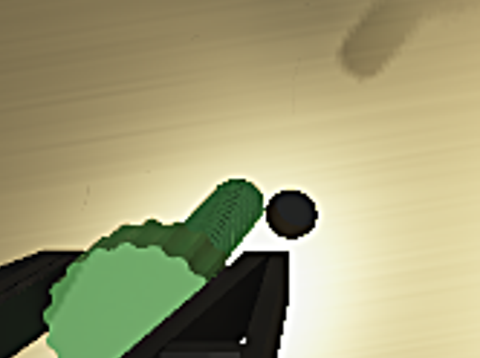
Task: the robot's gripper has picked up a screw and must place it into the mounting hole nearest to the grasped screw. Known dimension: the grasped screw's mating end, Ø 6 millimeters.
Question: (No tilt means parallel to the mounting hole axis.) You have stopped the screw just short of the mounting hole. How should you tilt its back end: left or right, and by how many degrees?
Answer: Left, 2°
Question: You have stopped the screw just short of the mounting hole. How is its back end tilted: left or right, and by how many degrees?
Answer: Right, 2°
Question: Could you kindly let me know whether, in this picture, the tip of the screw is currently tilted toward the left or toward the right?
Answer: The tip is tilted toward the left.
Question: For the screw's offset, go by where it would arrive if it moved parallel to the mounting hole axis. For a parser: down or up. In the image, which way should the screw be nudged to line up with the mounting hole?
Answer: down
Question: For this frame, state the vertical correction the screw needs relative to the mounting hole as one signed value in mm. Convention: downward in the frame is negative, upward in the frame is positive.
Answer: -9.5 mm
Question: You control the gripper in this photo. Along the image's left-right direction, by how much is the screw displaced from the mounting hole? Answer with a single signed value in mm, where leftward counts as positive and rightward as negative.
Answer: -1.1 mm
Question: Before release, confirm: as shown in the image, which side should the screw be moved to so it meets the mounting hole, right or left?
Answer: Left
